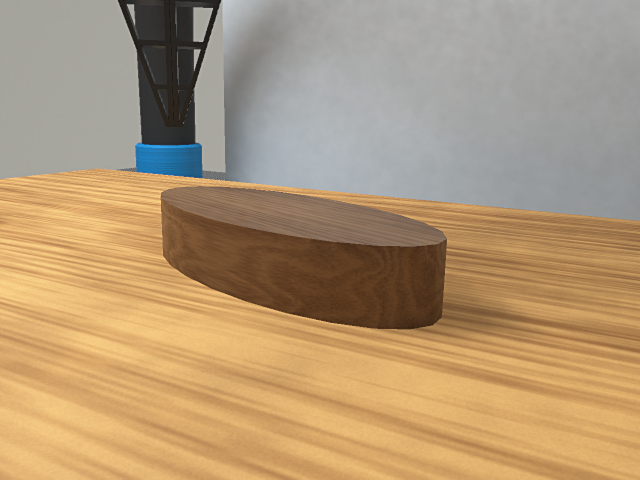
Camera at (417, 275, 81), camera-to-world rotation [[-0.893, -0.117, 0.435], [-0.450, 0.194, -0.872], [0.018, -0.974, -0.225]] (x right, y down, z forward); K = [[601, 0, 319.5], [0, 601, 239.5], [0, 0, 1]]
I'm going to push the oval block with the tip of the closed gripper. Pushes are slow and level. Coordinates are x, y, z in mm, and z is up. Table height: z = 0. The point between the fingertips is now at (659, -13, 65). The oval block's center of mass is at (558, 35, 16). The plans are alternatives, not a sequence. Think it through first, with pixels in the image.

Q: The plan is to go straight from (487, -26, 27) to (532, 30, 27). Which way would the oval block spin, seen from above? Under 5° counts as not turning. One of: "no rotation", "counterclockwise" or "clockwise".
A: Center of mass: (280, 241)
Path: (461, 212) to (333, 221)
Looking along the push, its line passes 17 mm left of the center of mass.
Pushing on the left turns it clockwise.
Answer: clockwise

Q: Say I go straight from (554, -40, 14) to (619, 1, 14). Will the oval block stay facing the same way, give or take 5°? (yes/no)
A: Center of mass: (280, 241)
Path: (350, 219) to (217, 219)
Looking along the push, its line passes 61 mm right of the center of mass.
Pushing on the right turns it counterclockwise.
Answer: no

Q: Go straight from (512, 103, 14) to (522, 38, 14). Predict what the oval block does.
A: Center of mass: (280, 241)
Path: (293, 301) to (345, 256)
Looking along the push, its line passes 35 mm right of the center of mass.
Pushing on the right turns it counterclockwise.
Answer: It slides, and turns counterclockwise by about 25° (seen from above).
